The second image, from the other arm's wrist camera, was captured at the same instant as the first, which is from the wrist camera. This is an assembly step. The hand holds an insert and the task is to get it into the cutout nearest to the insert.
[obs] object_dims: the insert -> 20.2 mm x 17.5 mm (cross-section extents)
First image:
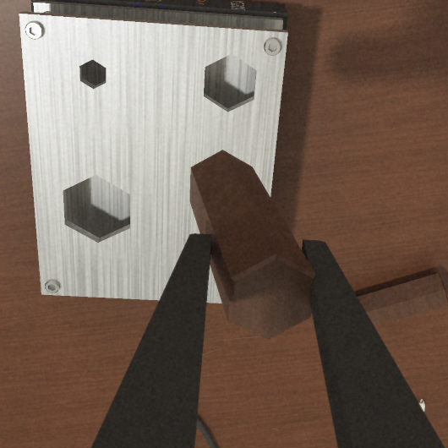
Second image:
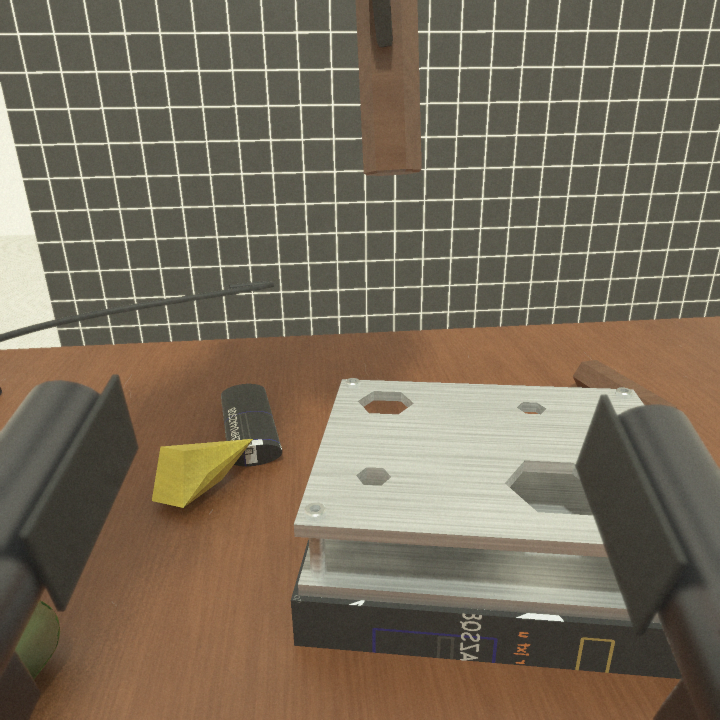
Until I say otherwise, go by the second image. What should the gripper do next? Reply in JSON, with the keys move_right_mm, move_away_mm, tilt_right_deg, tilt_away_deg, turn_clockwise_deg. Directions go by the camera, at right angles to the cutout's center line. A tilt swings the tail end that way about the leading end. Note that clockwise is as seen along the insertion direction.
{"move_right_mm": -2.2, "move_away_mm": 3.6, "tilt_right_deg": 3, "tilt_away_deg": -9, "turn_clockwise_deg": 1}

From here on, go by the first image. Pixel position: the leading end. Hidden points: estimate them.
(220, 183)

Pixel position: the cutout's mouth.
(229, 83)

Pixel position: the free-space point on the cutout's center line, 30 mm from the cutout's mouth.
(230, 107)

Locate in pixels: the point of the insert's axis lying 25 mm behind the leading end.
(236, 218)

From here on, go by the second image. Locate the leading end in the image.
(392, 173)

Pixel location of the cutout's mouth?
(385, 402)

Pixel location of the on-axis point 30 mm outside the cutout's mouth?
(385, 334)

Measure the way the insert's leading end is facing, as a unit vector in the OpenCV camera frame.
[0.05, 0.97, 0.24]

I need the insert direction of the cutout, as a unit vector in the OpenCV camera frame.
[0.01, 0.92, 0.39]

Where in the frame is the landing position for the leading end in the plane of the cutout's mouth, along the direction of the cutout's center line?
(390, 406)

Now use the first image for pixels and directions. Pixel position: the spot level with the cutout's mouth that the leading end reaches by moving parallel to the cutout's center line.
(220, 89)

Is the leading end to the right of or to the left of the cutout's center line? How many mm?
3.6 mm left

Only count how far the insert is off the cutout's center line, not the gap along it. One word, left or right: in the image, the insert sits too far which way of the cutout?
left
